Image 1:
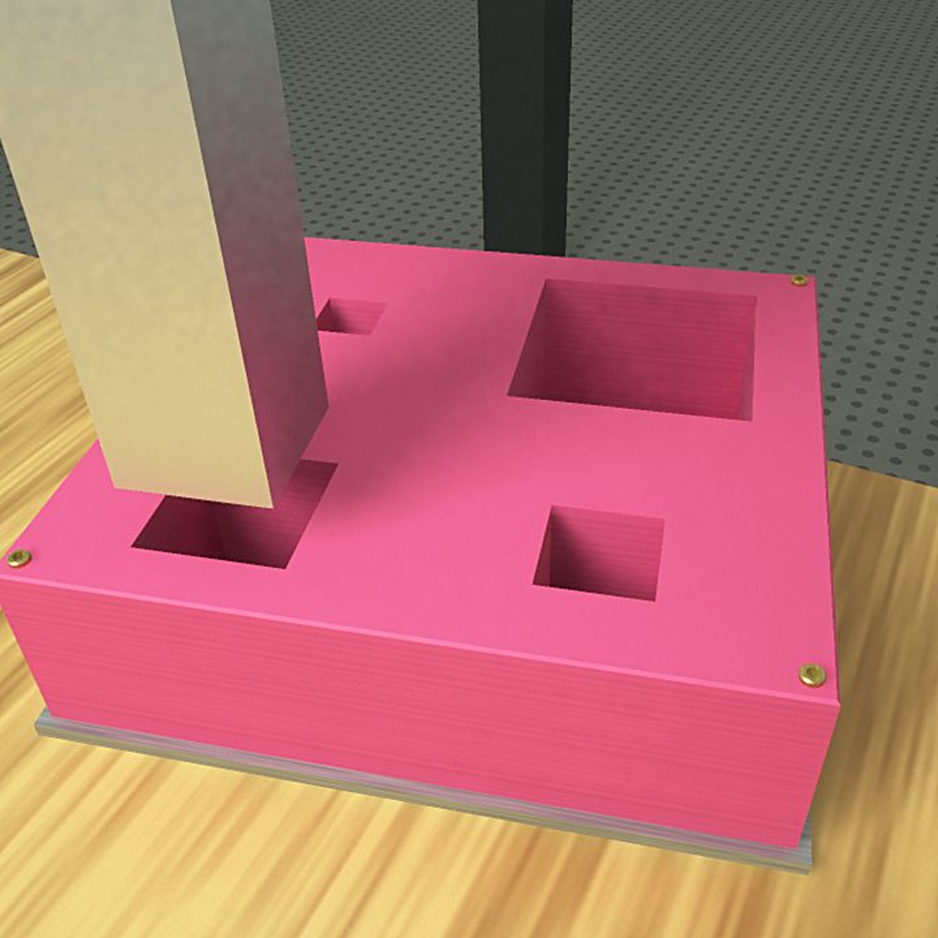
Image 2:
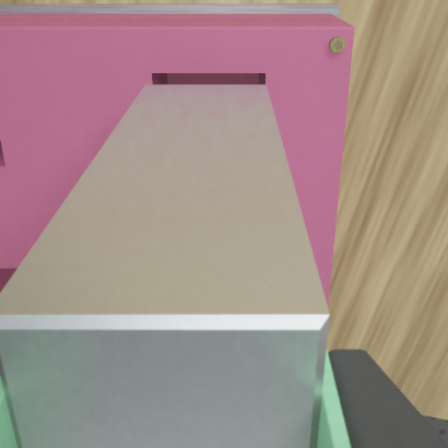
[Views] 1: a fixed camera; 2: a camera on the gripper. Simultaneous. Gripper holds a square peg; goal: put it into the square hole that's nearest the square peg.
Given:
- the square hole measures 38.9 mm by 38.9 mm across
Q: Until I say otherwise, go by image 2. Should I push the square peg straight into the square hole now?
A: Yes. It's lined up and straight, so slide it straight in.
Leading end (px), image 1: (227, 449)
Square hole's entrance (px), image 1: (238, 503)
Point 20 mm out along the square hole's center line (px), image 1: (224, 439)
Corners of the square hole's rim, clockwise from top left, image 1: (198, 446), (338, 463), (285, 569), (130, 547)
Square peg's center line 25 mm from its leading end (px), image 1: (206, 361)
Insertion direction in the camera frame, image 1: [0.03, 0.77, 0.64]
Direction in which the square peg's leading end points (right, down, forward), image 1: [0.03, 0.77, 0.64]
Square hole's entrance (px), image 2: (209, 129)
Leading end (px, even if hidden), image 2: (207, 143)
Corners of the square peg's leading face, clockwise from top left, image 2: (149, 87), (262, 87), (259, 193), (156, 193)
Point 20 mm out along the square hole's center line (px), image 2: (207, 145)
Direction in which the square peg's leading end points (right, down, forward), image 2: [0.00, -0.48, 0.88]
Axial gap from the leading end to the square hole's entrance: 17 mm
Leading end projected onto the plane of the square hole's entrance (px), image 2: (209, 129)
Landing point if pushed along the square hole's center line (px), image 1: (239, 503)
